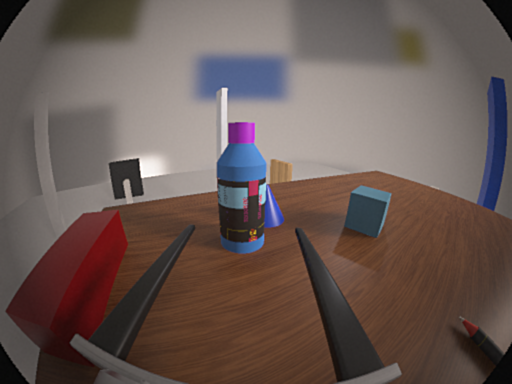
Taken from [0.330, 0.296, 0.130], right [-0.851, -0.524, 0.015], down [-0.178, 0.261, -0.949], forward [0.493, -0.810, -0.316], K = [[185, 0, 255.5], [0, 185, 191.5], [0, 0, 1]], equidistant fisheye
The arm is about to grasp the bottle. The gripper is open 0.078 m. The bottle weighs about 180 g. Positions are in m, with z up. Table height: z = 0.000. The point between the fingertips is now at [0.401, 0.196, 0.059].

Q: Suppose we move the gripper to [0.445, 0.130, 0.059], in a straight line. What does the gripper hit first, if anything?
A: Nothing

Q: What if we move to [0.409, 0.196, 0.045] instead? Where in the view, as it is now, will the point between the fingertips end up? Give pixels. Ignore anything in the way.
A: [236, 240]

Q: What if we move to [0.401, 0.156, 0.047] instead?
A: [268, 223]

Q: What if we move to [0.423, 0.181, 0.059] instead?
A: [233, 215]

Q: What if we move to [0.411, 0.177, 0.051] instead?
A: [247, 224]

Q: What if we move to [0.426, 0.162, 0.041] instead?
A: [243, 223]

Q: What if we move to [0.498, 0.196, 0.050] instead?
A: [172, 209]

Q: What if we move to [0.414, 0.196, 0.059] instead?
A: [230, 224]

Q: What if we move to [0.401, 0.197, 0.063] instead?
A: [243, 225]
